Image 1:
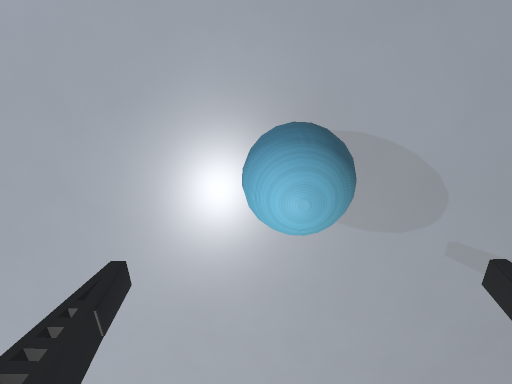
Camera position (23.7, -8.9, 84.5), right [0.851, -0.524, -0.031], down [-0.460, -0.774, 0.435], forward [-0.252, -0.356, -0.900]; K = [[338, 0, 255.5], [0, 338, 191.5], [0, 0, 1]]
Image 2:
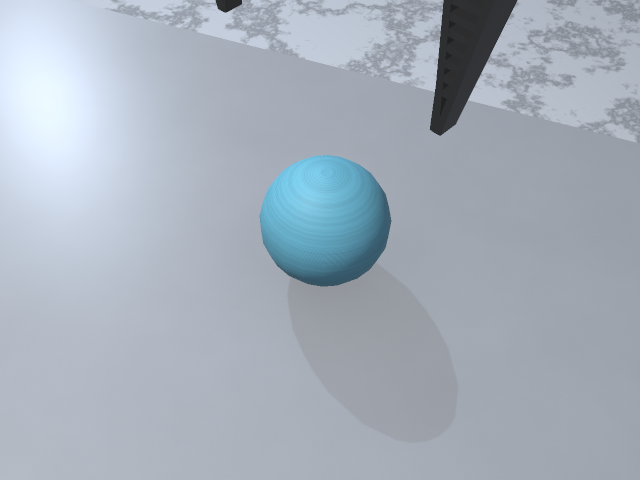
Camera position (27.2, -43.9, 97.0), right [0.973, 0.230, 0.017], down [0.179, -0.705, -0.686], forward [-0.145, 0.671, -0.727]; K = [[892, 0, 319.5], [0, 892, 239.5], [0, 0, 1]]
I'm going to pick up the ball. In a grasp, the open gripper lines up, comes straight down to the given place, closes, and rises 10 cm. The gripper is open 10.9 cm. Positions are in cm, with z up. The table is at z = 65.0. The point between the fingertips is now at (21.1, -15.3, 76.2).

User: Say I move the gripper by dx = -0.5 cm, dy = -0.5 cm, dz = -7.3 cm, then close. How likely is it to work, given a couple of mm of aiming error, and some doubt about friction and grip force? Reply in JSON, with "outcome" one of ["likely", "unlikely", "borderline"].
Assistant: {"outcome": "borderline"}
